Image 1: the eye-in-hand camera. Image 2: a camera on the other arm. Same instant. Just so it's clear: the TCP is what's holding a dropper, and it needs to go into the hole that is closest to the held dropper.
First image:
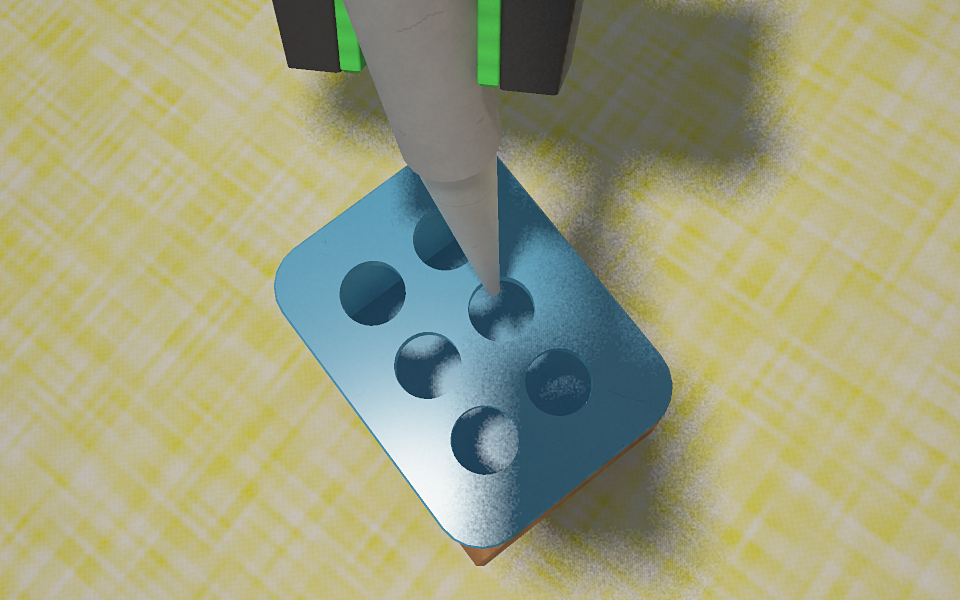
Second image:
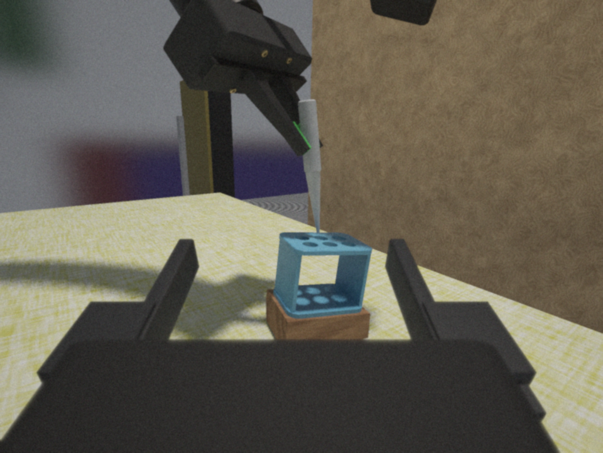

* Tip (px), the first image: x=493, y=290
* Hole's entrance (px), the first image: x=501, y=308
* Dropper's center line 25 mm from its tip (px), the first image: x=475, y=225
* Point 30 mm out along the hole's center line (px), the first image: x=502, y=270
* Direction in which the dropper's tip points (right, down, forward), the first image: [0.12, 0.38, 0.92]
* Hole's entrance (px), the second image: x=320, y=238
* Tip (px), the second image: x=318, y=232
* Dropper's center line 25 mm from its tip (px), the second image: x=315, y=202
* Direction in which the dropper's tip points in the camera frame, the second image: [0.10, 0.95, 0.29]
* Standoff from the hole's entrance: 4.2 mm
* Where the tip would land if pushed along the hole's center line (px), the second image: x=317, y=237
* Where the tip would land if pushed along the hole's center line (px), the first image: x=493, y=295
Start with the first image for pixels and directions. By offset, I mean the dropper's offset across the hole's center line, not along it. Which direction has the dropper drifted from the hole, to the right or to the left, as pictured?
It has drifted to the left.
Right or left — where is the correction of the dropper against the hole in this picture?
Right
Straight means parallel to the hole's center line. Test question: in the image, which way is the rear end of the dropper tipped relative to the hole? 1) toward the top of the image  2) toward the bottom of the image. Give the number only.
1
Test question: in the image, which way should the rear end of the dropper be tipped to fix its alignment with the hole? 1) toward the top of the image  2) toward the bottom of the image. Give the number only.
2
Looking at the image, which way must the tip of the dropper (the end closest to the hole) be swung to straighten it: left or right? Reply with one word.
left
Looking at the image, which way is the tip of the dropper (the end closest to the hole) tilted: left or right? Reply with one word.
right
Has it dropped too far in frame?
No
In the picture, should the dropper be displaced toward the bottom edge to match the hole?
Yes
